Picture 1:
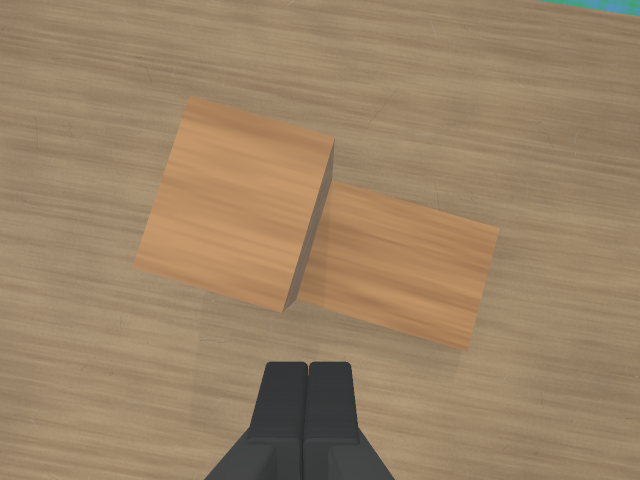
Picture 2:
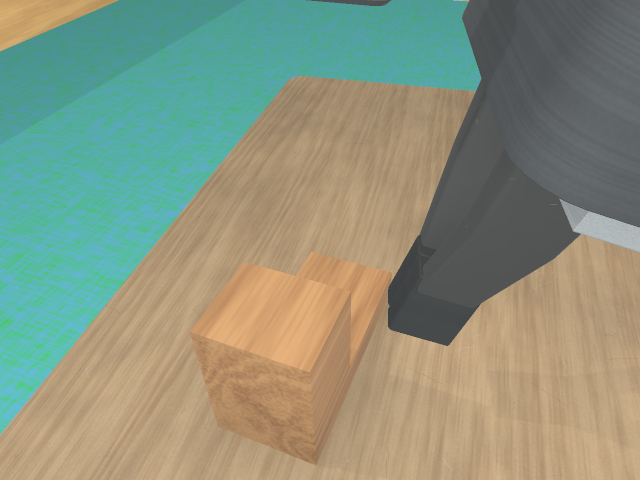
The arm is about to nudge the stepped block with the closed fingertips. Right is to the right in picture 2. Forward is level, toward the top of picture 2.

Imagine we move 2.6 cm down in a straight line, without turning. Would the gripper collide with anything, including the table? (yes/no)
no
